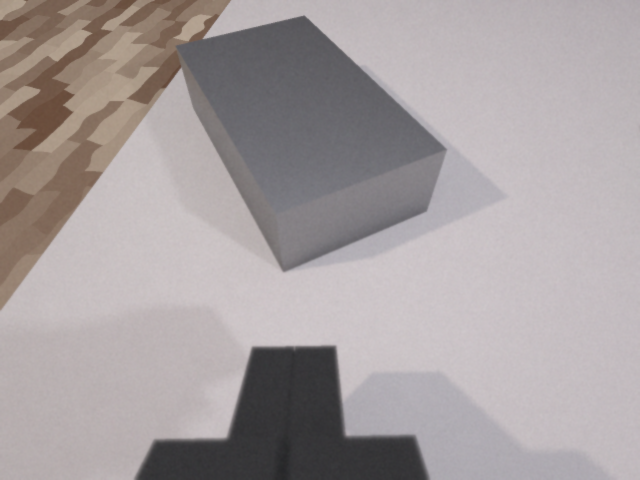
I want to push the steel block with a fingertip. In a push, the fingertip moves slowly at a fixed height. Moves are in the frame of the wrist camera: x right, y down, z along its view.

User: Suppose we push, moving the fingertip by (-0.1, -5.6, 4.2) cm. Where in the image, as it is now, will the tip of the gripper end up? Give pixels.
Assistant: (300, 170)

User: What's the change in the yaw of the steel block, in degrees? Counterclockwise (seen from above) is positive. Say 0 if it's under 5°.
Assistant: 0

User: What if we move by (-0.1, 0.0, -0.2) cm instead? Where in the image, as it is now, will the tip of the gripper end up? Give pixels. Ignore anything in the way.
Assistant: (291, 377)

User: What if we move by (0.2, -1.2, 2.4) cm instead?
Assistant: (306, 308)

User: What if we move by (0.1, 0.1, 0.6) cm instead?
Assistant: (299, 371)

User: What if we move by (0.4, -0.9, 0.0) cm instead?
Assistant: (311, 338)

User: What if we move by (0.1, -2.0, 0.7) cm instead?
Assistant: (299, 288)

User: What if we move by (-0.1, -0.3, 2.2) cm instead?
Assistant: (295, 337)
